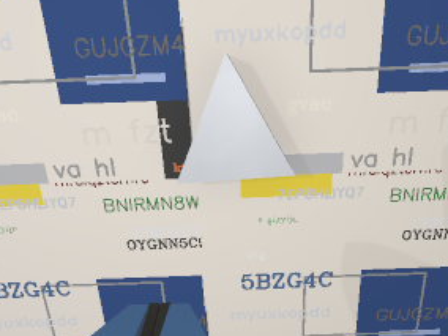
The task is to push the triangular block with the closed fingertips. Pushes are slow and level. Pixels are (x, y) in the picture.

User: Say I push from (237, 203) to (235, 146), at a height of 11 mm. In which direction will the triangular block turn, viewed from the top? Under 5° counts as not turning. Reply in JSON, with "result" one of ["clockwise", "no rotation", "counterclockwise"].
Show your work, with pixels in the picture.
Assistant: In the picture, it goes mostly up.
The center of mass is at (233, 135).
The push's line passes through the center of mass.
Pushing up, through the center of mass, slides it with almost no turn.
Answer: {"result": "no rotation"}
